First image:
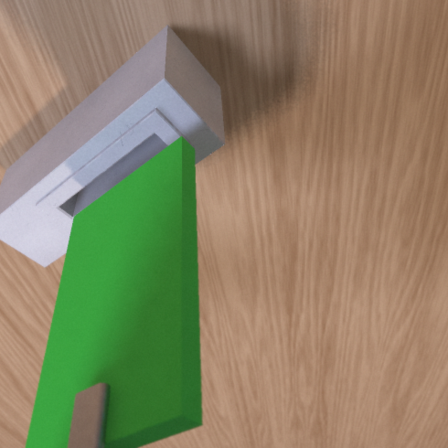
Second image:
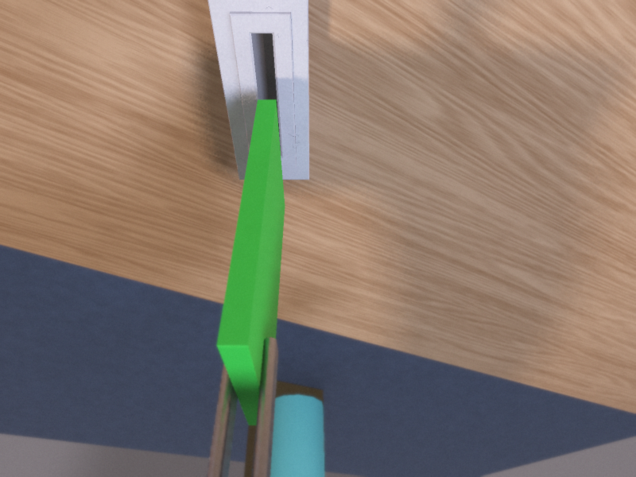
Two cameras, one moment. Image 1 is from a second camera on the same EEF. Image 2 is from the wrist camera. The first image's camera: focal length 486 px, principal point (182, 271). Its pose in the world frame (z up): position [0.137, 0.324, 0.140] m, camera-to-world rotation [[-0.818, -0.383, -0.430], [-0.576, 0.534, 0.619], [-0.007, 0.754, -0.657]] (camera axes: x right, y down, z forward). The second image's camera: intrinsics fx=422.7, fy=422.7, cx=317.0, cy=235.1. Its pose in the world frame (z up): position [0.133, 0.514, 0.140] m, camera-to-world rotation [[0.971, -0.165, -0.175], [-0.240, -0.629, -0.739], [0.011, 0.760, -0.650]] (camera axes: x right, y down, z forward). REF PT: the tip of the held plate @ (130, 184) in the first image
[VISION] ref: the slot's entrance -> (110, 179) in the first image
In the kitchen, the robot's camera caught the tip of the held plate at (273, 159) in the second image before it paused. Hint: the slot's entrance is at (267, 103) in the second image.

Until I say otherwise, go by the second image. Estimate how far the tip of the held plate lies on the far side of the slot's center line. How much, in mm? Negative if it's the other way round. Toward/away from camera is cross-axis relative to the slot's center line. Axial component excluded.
13.5

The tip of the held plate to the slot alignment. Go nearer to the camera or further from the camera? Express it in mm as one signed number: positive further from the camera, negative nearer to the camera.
-13.5

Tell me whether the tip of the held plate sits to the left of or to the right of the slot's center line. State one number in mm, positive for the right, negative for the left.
4.0

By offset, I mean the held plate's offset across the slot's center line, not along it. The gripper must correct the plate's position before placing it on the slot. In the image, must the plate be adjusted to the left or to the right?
To the left
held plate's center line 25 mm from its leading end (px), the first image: (124, 238)
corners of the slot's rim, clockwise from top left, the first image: (58, 208), (154, 134), (168, 147), (72, 218)
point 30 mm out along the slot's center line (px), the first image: (100, 237)
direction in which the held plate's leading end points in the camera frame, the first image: [0.00, -0.76, 0.65]
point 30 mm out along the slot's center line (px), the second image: (261, 153)
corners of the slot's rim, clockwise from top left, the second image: (250, 34), (272, 34), (281, 156), (264, 156)
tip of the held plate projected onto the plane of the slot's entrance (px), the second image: (275, 133)
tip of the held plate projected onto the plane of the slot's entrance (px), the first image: (133, 156)

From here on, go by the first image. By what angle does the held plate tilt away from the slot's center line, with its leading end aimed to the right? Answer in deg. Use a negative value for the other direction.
-1
